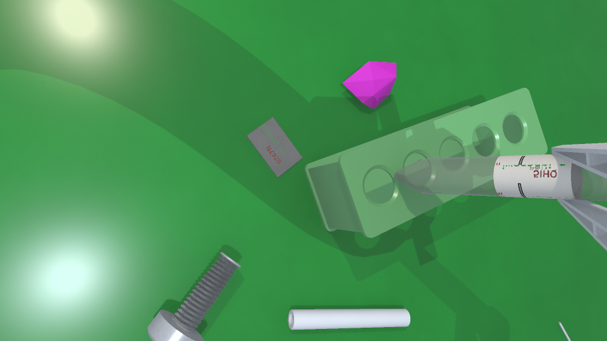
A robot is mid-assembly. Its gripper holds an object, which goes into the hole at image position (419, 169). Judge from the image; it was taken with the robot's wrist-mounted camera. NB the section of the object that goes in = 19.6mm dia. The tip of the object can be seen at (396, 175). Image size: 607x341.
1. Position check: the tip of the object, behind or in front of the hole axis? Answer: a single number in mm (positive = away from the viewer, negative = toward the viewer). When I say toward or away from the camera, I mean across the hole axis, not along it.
-18.6

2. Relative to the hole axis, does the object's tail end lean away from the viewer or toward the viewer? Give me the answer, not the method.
Away

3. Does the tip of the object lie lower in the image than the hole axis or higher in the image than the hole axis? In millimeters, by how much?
Lower, 2.1 mm

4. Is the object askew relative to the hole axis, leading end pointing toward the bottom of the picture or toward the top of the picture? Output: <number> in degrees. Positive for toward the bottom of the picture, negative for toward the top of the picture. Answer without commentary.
-6.2

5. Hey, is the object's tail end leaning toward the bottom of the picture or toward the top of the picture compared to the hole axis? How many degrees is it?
Down, 6.2 deg
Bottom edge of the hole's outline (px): (422, 186)
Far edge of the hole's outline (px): (433, 167)
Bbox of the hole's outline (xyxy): [405, 152, 433, 186]
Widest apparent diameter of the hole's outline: 34 px
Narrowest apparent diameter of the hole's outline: 27 px
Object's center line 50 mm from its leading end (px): (481, 176)
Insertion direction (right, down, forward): [-0.36, 0.09, 0.93]
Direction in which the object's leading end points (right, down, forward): [-0.66, 0.01, 0.75]
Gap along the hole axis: 1.0 mm
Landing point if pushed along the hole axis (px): (395, 175)
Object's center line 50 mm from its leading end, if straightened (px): (458, 168)
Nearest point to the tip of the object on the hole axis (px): (420, 169)
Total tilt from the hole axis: 20.7 deg
